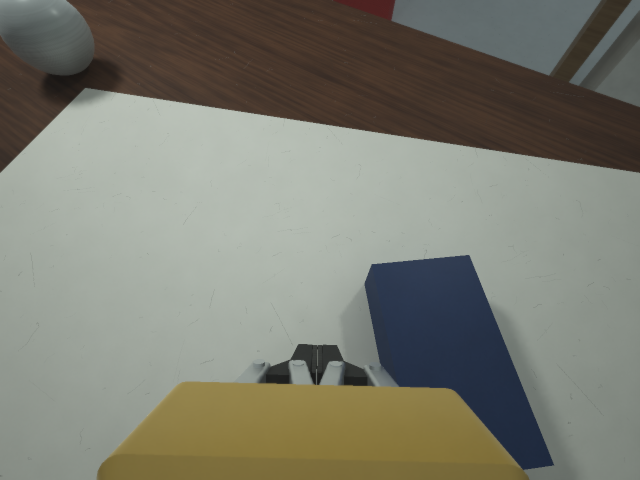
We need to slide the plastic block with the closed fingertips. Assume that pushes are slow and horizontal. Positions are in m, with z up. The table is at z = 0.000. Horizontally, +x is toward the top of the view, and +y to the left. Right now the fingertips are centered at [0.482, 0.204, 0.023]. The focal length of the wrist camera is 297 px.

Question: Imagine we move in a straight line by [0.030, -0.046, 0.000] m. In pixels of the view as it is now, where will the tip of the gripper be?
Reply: [403, 305]

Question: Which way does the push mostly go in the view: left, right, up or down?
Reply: right

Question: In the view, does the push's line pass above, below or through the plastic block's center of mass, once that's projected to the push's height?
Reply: Above it

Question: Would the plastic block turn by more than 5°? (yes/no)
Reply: yes
